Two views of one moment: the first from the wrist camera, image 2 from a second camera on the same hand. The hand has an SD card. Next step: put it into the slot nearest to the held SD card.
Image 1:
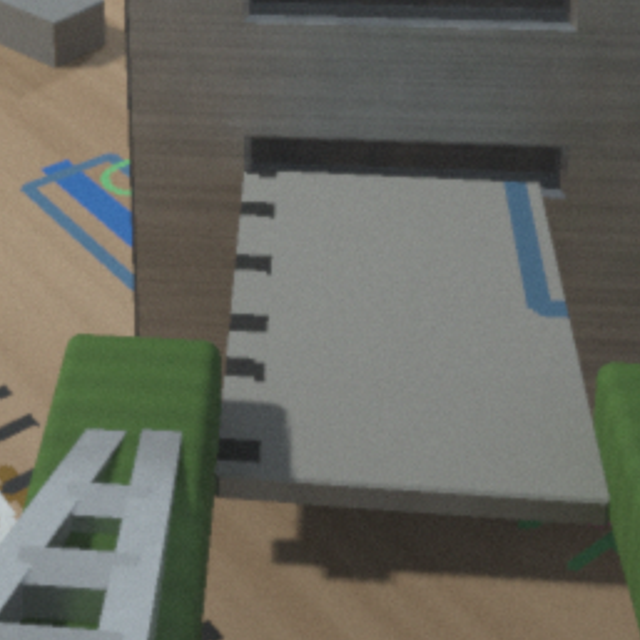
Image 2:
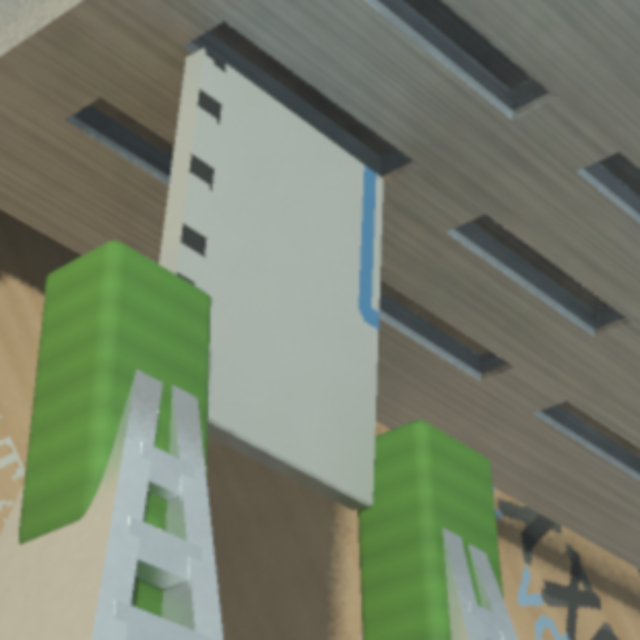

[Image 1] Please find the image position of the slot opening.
x=404, y=166

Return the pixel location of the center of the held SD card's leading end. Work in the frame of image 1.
x=389, y=185

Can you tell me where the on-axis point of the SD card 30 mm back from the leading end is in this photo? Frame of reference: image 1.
x=407, y=475

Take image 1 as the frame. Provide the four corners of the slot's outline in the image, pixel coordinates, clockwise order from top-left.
x=250, y=140, x=563, y=151, x=560, y=192, x=250, y=181

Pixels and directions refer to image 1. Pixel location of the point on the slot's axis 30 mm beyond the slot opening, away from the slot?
x=431, y=418

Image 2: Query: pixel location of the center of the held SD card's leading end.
x=289, y=119

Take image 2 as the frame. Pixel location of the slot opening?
x=307, y=108

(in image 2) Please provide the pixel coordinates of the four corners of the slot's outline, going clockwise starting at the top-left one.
x=190, y=46, x=223, y=26, x=413, y=165, x=381, y=181

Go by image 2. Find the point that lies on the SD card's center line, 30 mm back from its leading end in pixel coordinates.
x=264, y=433

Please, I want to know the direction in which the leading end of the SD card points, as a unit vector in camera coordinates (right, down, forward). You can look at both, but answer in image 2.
[0.08, -0.81, 0.59]

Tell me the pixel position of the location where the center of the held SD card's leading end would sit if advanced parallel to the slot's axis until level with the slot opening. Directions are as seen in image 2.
x=289, y=106

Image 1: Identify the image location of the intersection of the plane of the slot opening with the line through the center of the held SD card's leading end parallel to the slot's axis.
x=388, y=176

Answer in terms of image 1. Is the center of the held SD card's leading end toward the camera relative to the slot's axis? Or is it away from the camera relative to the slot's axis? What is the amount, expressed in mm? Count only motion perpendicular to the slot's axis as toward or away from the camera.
Away, 0.8 mm

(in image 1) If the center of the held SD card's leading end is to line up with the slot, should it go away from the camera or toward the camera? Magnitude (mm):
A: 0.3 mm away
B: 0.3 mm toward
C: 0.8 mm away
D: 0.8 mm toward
D

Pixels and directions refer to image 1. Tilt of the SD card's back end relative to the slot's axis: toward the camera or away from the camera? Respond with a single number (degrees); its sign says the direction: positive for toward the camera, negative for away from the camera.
-4

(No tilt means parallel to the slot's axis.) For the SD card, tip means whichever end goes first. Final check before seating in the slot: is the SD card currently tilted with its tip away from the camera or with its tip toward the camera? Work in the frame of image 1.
It is tilted with its tip 4° toward the camera.
